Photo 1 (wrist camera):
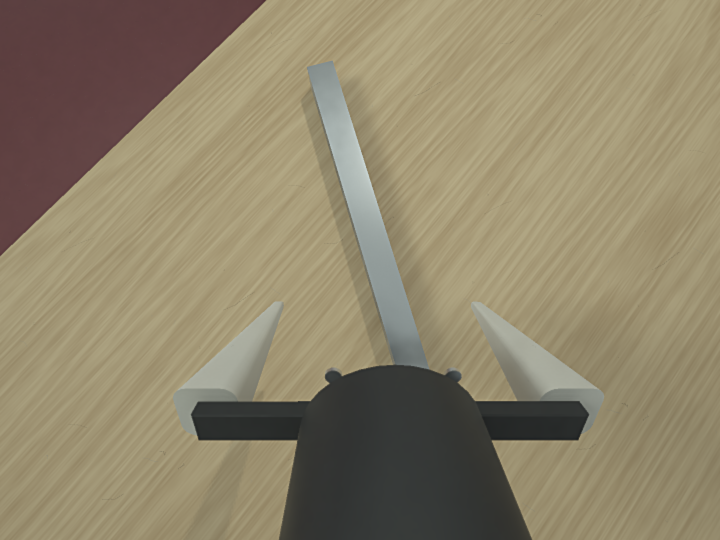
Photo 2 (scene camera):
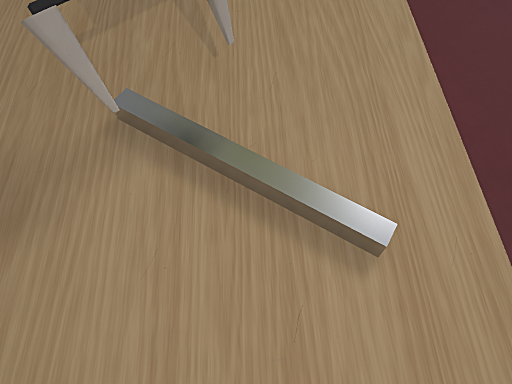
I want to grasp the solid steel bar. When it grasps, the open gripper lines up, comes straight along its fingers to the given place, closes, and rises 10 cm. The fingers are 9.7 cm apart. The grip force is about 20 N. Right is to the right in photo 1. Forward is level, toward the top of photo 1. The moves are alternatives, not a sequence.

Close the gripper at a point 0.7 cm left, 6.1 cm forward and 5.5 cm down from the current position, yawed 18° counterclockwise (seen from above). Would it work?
Yes

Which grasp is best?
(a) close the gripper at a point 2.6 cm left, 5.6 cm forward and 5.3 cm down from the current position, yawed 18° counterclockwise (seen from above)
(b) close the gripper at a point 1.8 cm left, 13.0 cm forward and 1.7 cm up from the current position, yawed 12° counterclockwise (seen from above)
(a)

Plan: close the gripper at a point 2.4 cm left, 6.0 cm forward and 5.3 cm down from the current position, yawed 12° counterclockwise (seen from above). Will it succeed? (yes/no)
yes

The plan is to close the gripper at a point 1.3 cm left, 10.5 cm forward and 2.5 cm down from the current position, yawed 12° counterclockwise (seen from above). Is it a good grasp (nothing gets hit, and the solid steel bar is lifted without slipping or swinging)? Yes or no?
No

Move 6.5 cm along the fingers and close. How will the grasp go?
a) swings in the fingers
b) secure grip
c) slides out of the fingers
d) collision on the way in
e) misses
a

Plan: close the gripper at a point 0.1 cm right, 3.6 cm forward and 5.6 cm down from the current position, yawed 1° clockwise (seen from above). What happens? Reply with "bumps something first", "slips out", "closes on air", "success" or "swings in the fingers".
swings in the fingers
